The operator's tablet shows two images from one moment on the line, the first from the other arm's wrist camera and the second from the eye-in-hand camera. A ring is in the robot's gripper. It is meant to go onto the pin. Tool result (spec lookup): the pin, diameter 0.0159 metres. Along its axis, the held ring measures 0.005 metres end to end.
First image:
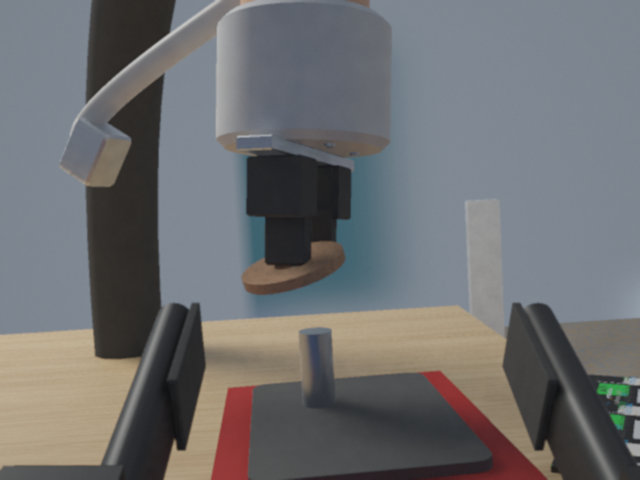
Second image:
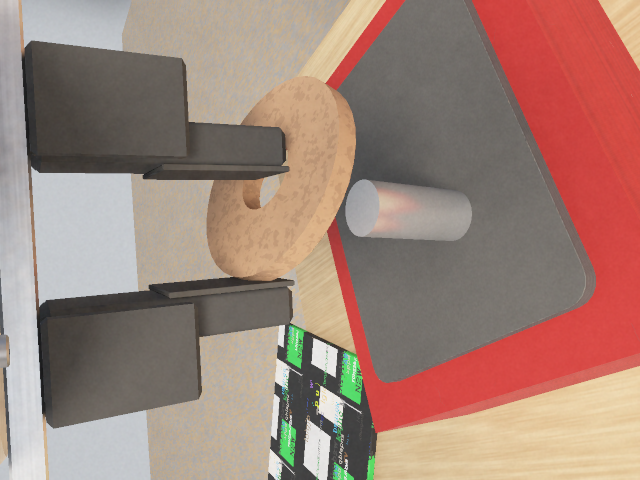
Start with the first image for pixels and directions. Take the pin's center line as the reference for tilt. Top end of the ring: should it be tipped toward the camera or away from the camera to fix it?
away
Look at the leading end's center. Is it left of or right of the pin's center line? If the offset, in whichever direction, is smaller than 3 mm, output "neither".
left
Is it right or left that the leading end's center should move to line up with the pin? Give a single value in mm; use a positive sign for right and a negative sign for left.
7.7
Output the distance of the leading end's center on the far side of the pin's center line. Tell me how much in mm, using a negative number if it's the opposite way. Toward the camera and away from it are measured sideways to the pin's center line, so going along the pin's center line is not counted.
-0.8
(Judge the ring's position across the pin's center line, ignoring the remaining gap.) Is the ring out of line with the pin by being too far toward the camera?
Yes
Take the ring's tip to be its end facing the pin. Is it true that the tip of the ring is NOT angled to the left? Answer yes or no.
yes
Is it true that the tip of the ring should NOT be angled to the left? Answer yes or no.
no
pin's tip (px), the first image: (315, 330)
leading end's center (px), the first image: (295, 271)
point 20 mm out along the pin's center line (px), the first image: (312, 288)
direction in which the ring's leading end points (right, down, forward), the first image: [0.28, 0.92, 0.27]
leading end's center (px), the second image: (281, 182)
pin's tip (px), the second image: (361, 208)
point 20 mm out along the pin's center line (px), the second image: (298, 202)
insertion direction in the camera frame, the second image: [0.85, 0.03, 0.53]
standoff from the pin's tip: 28.6 mm
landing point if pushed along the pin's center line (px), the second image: (376, 192)
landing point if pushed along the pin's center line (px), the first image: (298, 332)
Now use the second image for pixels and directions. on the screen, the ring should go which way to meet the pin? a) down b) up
a
